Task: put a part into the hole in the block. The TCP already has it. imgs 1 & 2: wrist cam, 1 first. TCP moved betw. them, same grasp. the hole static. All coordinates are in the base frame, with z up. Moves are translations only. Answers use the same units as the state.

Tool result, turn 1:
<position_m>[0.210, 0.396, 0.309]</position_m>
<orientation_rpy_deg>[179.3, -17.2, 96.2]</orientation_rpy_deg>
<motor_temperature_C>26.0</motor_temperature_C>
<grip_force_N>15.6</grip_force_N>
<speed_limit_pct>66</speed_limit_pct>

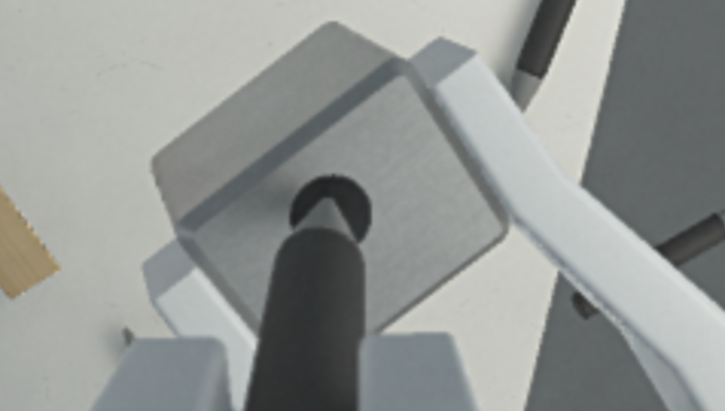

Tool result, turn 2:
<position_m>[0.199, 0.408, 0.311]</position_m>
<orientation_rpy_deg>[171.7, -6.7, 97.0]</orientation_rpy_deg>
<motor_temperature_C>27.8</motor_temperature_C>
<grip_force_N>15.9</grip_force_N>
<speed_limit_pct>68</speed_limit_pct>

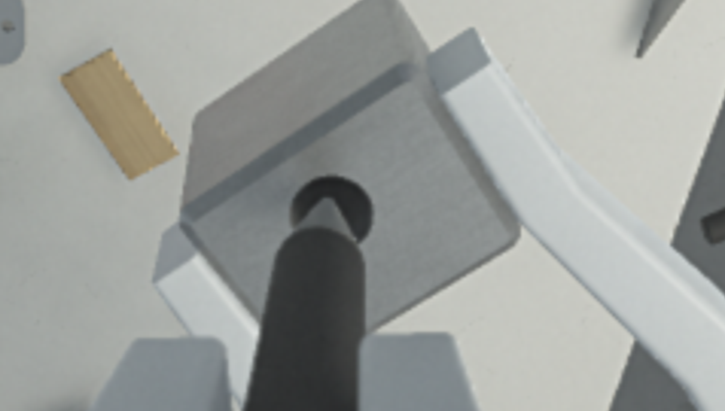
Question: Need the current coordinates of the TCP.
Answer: [0.199, 0.408, 0.311]

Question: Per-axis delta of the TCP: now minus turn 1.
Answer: [-0.011, 0.012, 0.002]
